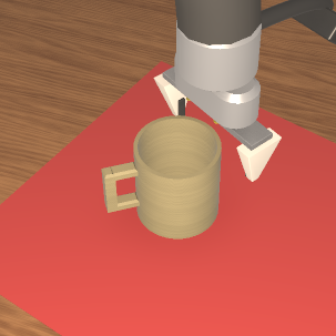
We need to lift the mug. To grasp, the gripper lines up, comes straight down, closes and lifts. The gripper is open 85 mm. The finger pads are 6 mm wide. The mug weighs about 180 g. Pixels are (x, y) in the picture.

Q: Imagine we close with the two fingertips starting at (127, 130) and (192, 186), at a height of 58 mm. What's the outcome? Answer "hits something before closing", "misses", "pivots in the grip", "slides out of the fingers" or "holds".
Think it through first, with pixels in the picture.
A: Way in: a finger hits the mug at (192, 173).
Answer: hits something before closing
